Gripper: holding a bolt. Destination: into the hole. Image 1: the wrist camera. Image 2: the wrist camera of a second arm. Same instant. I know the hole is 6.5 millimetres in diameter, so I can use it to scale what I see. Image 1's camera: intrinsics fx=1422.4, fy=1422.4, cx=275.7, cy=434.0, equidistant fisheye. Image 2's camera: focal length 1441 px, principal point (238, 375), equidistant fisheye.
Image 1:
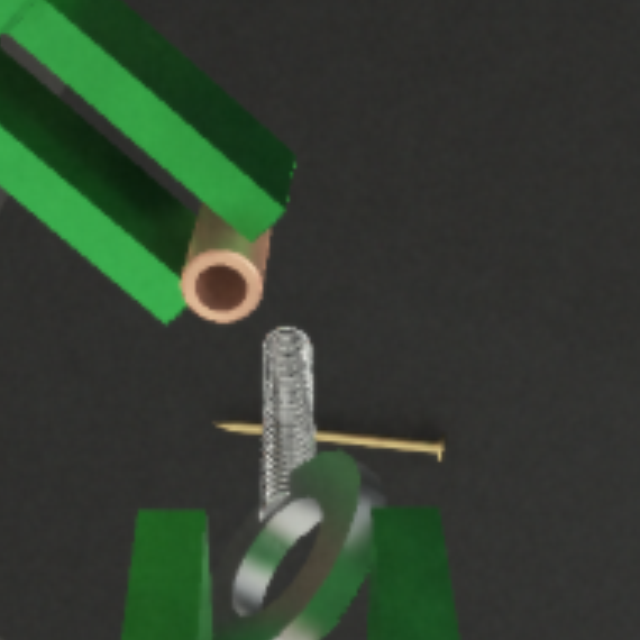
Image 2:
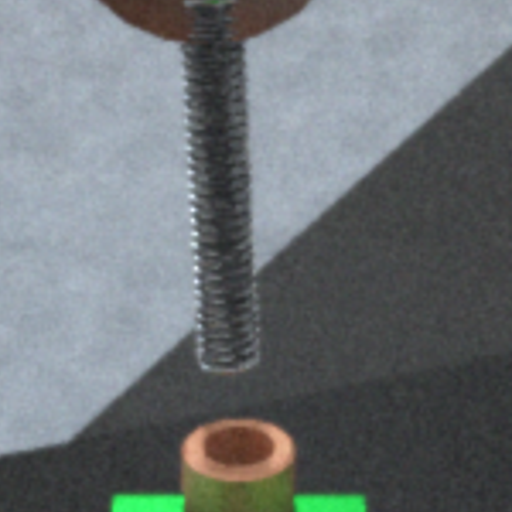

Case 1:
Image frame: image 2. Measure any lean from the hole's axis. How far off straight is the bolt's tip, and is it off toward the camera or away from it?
3°, toward the camera
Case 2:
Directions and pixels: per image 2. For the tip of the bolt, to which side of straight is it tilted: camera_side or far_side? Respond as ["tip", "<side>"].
["tip", "camera_side"]
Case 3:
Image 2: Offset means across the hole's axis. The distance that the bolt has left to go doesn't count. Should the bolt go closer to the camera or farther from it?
Closer
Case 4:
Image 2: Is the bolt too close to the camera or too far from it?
Too far
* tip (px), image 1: (286, 346)
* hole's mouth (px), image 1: (221, 288)
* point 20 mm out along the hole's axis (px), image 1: (203, 371)
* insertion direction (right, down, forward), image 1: [0.06, -0.55, 0.84]
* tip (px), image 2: (228, 361)
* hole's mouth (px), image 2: (238, 446)
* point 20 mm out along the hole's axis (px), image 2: (238, 238)
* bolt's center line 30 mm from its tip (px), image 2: (213, 47)
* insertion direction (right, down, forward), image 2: [0.00, 0.87, 0.50]
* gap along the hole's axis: 2.8 mm
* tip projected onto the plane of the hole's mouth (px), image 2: (228, 387)
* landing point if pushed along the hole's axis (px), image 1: (288, 335)
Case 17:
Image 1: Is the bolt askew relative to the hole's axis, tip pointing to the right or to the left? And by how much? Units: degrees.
left, 4°
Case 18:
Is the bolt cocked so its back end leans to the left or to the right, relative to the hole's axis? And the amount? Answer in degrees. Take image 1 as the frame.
right, 4°
